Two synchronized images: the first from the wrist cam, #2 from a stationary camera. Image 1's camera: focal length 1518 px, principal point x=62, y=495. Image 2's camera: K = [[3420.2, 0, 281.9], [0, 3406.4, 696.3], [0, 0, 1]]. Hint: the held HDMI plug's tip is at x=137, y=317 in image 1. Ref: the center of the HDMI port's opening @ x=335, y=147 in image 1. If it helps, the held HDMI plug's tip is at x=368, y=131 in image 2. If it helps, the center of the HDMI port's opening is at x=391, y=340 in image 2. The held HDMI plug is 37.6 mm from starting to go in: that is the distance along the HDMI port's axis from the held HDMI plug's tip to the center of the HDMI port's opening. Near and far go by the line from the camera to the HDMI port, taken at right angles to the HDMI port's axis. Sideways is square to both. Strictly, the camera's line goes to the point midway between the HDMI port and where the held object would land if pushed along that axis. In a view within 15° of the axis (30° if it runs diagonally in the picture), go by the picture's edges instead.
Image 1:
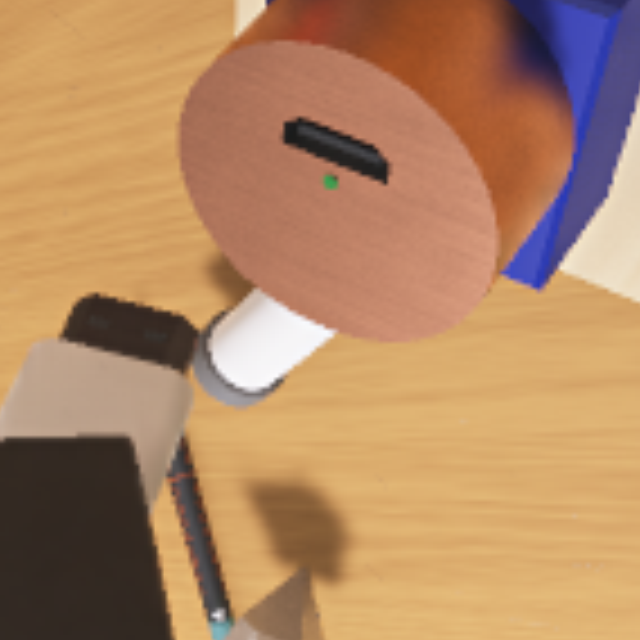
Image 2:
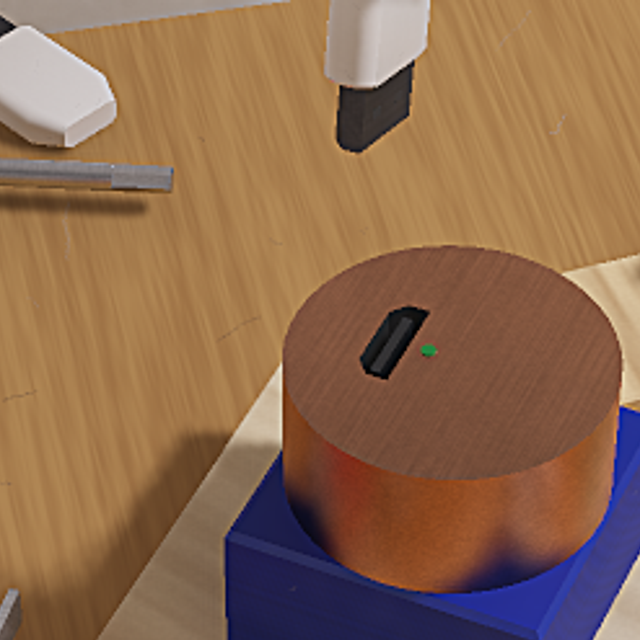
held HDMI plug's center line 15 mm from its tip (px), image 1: x=94, y=415
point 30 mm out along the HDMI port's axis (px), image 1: x=203, y=300
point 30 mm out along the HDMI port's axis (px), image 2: x=395, y=166
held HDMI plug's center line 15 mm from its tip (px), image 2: x=379, y=18
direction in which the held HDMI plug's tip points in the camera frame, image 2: [-0.07, 0.83, 0.55]
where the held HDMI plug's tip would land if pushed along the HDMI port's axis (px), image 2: x=365, y=352
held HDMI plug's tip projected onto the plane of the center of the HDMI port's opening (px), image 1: x=310, y=122
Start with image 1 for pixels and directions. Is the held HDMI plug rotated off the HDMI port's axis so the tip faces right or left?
left
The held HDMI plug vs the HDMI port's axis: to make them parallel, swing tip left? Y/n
no
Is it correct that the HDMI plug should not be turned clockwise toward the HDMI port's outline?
Yes
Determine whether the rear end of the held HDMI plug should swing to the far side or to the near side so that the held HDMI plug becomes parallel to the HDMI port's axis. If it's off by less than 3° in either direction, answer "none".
far side
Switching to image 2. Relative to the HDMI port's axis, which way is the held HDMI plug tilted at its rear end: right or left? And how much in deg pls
right, 4°
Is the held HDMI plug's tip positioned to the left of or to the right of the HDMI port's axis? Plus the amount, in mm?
left, 3.4 mm
